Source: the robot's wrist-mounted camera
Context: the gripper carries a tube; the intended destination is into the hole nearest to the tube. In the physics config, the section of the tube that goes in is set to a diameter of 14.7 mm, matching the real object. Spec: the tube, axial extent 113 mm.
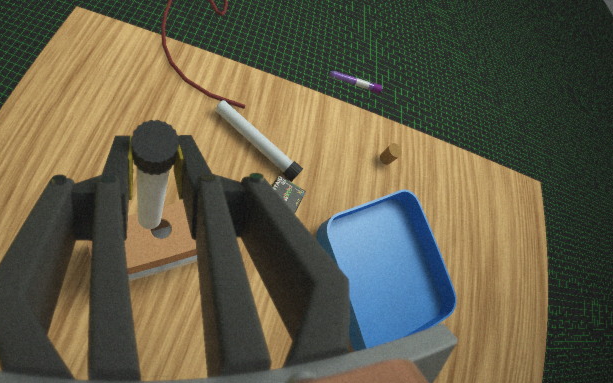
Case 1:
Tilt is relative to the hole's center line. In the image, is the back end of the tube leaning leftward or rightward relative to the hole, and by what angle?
Leftward, 2°
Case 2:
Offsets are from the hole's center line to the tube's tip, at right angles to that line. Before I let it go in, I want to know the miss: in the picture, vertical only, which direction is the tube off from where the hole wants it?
Down
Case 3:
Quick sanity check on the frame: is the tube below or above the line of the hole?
Below
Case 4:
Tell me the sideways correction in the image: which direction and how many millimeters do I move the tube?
Right, 10.6 mm
